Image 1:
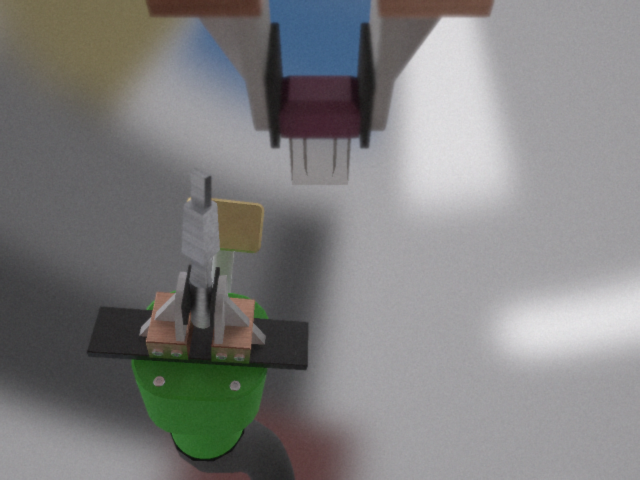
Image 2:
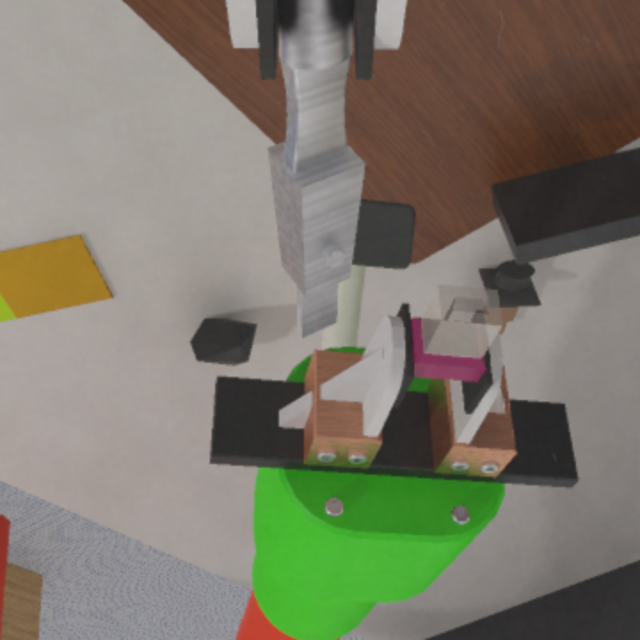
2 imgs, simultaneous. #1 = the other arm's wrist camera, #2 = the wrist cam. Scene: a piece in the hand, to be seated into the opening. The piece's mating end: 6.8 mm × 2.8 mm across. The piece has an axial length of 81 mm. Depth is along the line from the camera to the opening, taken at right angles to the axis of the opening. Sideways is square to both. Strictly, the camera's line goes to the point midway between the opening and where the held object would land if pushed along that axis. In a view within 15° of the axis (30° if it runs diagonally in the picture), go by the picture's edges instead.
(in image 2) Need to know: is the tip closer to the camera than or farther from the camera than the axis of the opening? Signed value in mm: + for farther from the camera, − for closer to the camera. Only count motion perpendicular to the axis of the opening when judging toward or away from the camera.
-38.1
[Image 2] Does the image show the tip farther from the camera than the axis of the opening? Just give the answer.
no
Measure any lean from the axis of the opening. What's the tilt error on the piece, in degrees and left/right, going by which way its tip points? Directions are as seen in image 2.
12° right
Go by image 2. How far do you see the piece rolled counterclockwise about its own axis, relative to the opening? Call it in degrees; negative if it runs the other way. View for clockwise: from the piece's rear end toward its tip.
30
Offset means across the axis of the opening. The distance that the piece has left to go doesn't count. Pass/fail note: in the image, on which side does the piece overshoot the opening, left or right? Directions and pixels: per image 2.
Left
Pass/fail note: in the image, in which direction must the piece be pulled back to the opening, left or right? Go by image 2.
Right
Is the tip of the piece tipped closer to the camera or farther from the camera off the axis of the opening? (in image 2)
closer
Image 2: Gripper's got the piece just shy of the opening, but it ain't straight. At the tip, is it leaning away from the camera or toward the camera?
Toward
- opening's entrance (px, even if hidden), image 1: (320, 171)
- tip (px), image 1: (200, 173)
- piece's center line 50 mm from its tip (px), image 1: (201, 273)
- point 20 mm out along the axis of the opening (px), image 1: (320, 222)
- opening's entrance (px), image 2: (470, 304)
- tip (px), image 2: (315, 325)
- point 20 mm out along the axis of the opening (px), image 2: (501, 250)
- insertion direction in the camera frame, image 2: [-0.17, 0.58, 0.79]
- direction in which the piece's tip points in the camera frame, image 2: [-0.01, 0.69, 0.72]
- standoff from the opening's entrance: 26.5 mm
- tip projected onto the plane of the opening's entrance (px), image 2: (292, 396)
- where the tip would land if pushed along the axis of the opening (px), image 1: (181, 105)
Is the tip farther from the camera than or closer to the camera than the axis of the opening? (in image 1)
farther
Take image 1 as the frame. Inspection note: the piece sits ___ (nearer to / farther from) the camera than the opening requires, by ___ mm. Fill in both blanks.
Farther from, 31.6 mm
